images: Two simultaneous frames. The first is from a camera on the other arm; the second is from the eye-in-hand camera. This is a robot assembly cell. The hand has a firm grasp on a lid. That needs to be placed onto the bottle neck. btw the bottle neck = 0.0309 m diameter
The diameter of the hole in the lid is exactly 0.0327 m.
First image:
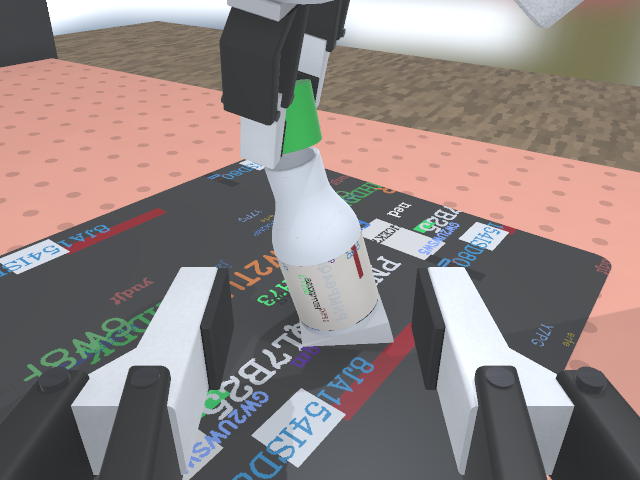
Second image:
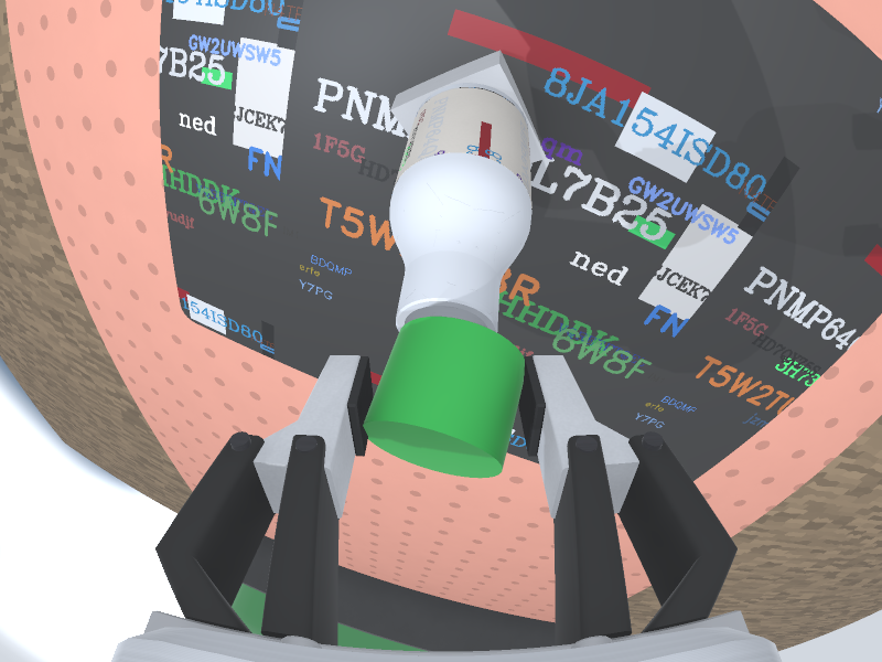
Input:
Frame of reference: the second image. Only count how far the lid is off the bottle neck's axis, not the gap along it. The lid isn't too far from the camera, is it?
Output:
No, it isn't.

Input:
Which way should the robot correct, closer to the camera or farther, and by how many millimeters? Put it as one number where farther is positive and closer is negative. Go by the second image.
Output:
+3 mm

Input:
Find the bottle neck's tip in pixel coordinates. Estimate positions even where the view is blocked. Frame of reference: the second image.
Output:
(446, 330)

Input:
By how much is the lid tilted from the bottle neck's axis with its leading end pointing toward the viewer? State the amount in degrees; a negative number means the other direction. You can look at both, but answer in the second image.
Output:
1

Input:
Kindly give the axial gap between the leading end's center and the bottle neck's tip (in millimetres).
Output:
10 mm

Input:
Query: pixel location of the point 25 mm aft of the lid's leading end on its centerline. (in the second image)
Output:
(436, 436)

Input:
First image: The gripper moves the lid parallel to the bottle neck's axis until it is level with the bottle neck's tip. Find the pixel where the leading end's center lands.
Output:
(292, 162)

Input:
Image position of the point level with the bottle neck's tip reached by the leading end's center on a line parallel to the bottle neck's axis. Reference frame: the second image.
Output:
(464, 326)

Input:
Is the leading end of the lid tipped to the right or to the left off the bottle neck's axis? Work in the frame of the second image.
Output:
right

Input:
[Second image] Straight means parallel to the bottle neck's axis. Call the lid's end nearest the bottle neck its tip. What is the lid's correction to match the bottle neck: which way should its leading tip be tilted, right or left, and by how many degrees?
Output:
Left, 10 degrees

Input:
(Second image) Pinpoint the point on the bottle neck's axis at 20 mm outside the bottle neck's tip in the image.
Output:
(438, 390)

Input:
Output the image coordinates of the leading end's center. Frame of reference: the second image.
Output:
(461, 355)

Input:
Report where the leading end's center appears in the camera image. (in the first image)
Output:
(286, 145)

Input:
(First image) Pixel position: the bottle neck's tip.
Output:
(291, 158)

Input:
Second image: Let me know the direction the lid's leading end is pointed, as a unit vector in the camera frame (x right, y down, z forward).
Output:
[0.28, -0.81, 0.52]
